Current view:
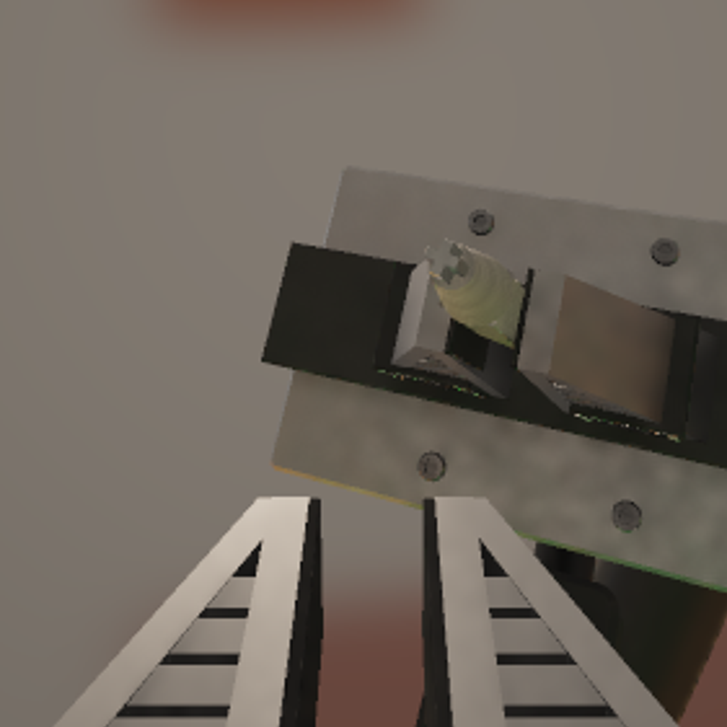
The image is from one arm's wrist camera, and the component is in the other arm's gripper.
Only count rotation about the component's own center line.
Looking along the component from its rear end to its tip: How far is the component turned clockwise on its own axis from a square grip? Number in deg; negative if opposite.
-10

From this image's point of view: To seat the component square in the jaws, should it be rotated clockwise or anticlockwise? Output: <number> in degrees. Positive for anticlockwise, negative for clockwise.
+10
